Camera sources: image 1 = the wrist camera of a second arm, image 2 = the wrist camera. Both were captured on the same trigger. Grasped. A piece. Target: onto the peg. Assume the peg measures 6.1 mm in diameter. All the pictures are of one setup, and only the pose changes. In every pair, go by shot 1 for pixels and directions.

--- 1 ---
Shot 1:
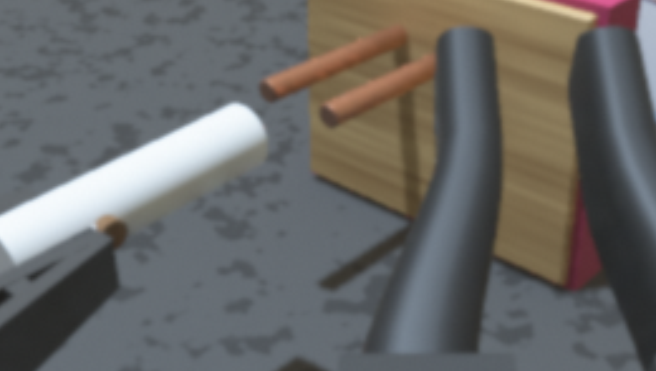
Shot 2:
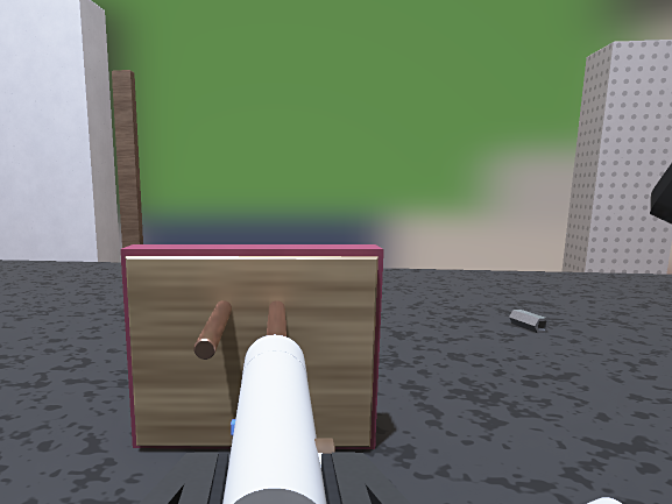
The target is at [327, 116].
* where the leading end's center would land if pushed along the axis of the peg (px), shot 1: [326, 97]
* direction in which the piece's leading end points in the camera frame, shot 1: [0.63, -0.36, 0.69]

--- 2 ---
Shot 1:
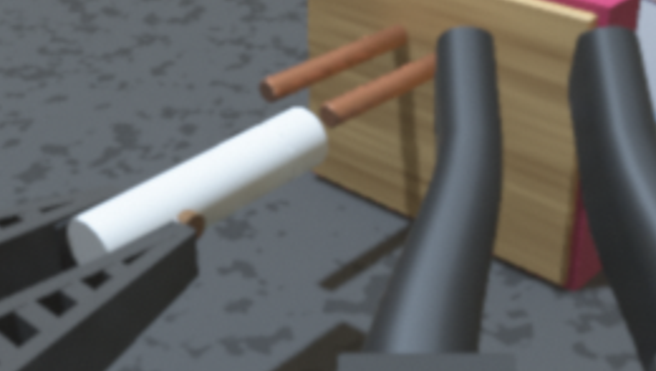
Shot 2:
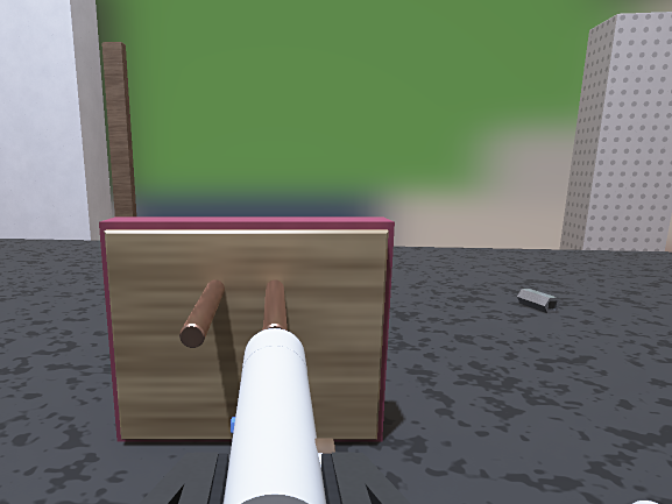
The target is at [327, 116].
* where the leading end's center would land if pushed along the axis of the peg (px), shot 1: [327, 126]
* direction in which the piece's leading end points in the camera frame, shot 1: [0.64, -0.35, 0.69]

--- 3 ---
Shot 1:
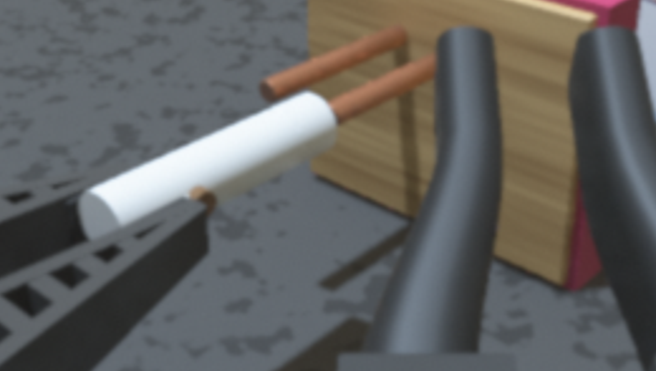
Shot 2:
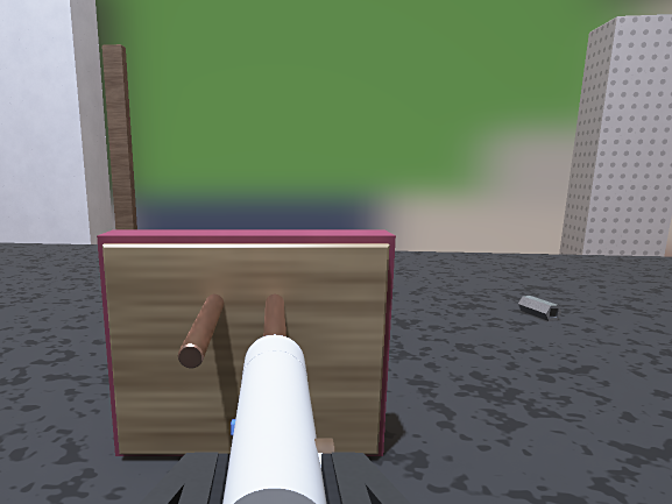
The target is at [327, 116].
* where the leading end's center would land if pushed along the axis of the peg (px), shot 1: [327, 116]
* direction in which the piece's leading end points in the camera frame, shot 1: [0.64, -0.32, 0.70]

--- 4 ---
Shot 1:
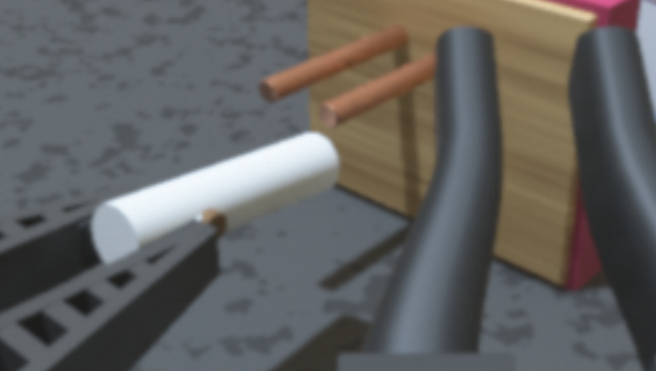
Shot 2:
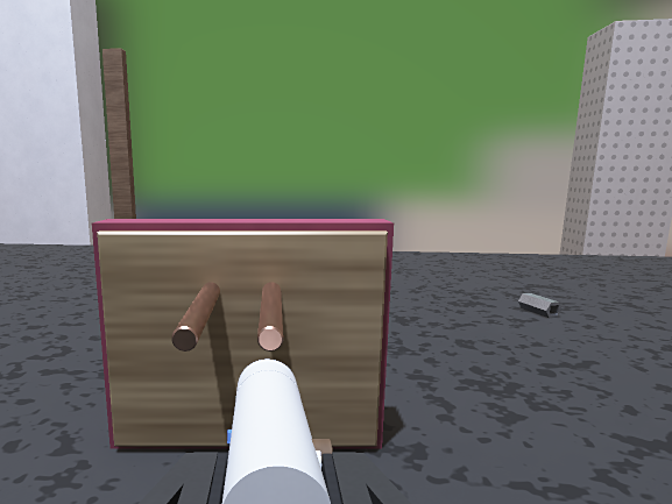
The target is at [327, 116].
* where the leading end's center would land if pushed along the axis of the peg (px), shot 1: [325, 157]
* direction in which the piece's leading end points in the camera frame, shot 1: [0.60, -0.20, 0.77]

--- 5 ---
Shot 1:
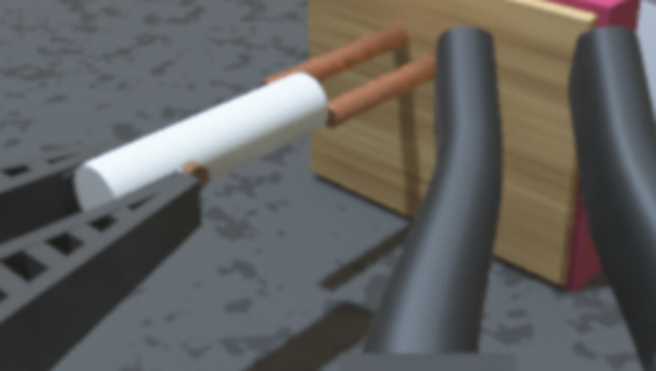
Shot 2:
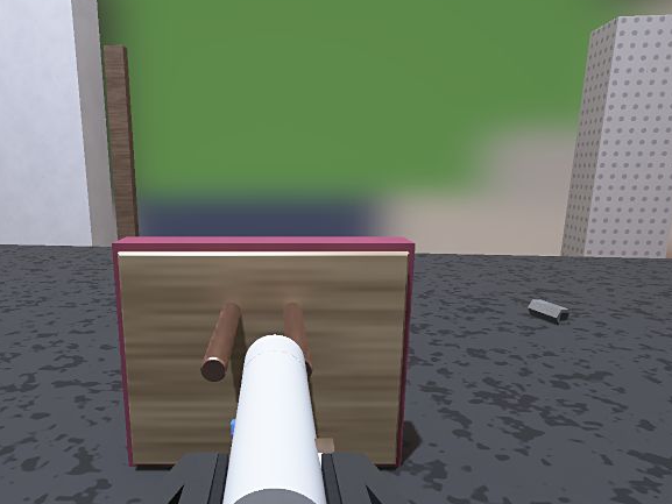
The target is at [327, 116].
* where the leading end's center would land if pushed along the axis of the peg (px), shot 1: [309, 101]
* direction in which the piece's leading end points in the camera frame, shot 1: [0.64, -0.32, 0.70]
